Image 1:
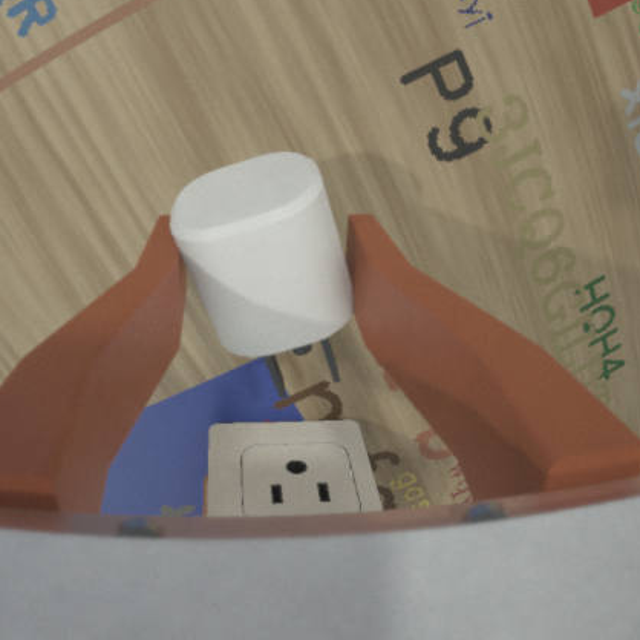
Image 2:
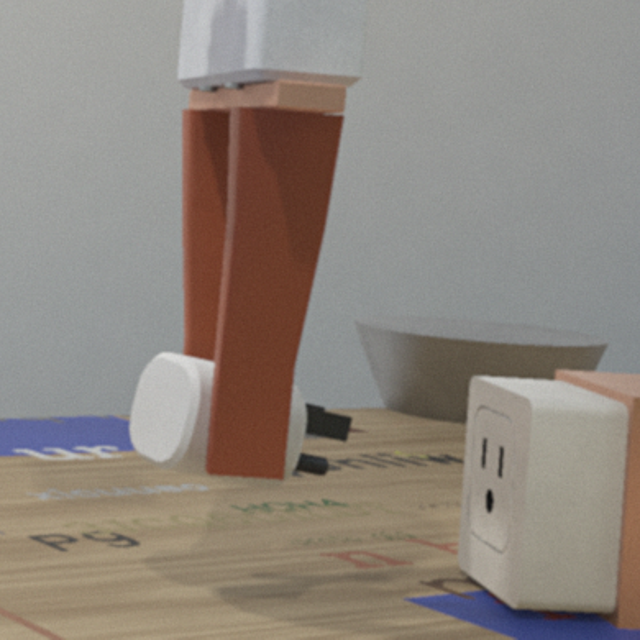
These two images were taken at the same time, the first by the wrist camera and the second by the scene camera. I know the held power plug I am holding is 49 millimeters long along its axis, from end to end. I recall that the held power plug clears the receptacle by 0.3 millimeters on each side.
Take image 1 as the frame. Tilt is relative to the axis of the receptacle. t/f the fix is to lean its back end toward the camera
false
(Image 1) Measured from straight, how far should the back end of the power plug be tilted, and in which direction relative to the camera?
13°, away from the camera
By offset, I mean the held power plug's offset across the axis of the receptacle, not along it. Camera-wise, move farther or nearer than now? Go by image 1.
Farther
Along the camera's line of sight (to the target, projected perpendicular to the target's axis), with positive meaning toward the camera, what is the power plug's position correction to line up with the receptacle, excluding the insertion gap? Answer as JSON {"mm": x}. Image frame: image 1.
{"mm": -6.5}
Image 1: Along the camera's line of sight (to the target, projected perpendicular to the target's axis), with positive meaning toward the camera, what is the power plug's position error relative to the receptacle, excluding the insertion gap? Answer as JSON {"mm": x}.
{"mm": 6.5}
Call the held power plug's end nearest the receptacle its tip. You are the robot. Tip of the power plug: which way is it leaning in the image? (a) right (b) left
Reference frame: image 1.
a
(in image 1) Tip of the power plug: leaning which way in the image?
Right
